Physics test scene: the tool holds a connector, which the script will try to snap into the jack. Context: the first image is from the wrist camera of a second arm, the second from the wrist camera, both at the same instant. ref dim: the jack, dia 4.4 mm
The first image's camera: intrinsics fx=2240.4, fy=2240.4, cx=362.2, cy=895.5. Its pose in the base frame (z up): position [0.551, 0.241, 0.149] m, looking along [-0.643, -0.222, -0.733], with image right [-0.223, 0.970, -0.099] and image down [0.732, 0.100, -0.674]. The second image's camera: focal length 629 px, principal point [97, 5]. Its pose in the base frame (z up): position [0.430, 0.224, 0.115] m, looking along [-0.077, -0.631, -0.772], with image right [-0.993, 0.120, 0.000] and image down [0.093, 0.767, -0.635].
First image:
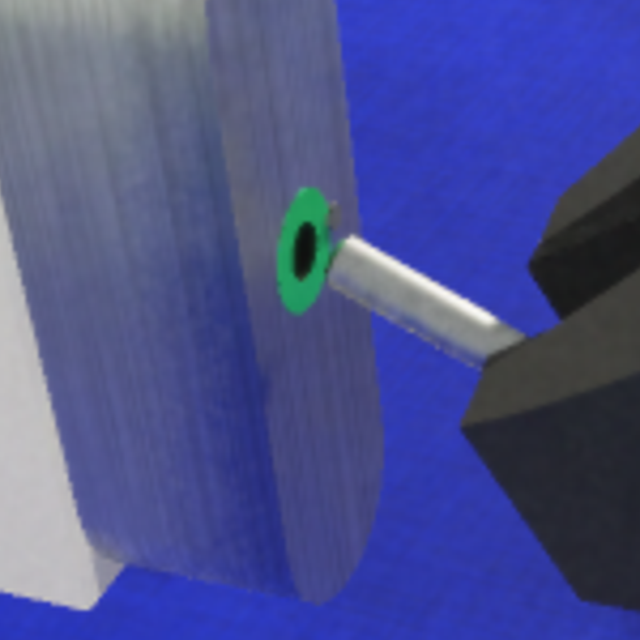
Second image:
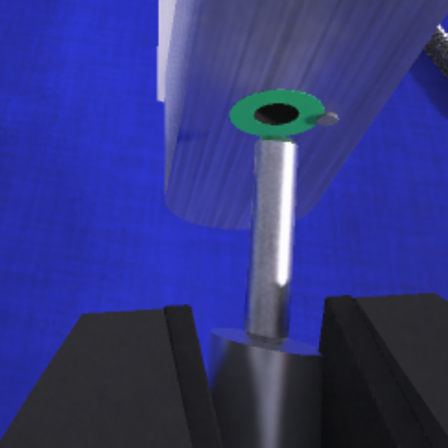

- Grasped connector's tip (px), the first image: [334, 257]
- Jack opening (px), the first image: [304, 251]
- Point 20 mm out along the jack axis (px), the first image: [552, 289]
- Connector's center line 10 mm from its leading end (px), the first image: [448, 322]
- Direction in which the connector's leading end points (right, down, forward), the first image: [-0.85, -0.52, 0.11]
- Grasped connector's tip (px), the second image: [277, 137]
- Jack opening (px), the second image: [276, 114]
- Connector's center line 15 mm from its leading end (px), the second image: [267, 304]
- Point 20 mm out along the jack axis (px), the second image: [302, 332]
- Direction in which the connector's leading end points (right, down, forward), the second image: [0.15, -0.94, 0.32]
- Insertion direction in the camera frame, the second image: [0.07, -0.77, 0.63]
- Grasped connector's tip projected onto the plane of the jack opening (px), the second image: [274, 114]
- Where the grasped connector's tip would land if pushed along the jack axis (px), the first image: [303, 252]
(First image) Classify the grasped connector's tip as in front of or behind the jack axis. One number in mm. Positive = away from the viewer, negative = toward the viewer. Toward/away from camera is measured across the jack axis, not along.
-0.2
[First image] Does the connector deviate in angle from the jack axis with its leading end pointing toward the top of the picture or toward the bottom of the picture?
Up
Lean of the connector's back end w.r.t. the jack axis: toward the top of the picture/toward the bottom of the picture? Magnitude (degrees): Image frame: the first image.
20 degrees down
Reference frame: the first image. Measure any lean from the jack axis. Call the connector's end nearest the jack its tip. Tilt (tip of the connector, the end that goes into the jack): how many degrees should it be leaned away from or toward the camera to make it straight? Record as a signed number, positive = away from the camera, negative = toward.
8°
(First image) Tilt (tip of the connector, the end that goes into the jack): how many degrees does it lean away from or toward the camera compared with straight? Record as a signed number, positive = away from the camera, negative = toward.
-8°
